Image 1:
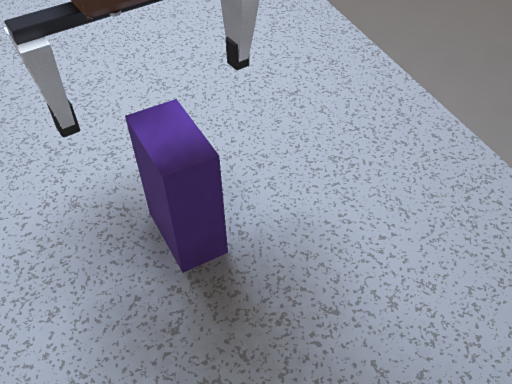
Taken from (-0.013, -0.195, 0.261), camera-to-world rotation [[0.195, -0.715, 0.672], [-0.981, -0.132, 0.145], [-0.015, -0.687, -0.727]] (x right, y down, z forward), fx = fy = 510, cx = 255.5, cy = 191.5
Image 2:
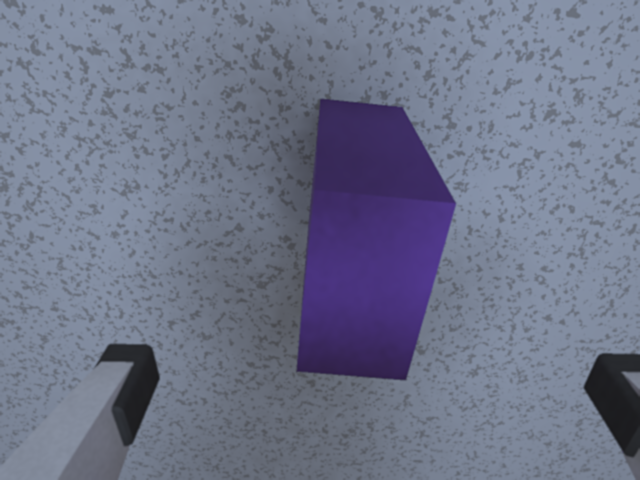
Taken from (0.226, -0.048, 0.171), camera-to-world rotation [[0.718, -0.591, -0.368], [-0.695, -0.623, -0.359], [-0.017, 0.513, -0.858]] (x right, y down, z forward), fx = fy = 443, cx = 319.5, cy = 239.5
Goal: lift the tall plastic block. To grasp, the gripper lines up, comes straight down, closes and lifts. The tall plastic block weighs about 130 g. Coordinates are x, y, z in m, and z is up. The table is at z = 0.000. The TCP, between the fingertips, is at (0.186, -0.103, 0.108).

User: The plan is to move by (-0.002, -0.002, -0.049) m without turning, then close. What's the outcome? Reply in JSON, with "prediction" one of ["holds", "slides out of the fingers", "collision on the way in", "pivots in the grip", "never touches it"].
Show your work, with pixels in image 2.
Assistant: Open fingertips: (213, 244) and (502, 249)
Their height above the table: 0.059 m
Way in: clear.
The fingers overlap it by 0.024 m from their tips.
Width at the pads: 0.031 m
Once gripped, the pads press on it about 5° from head-on.
Weight: about 130 g
Center of mass: (357, 219), 0.001 m horizontally from the middle of where it's gripped
The pads can hold that.
Answer: {"prediction": "holds"}

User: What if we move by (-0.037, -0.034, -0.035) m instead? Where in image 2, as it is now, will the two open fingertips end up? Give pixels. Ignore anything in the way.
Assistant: (213, 391) and (477, 396)

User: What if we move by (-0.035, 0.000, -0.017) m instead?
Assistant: (102, 377) and (430, 383)
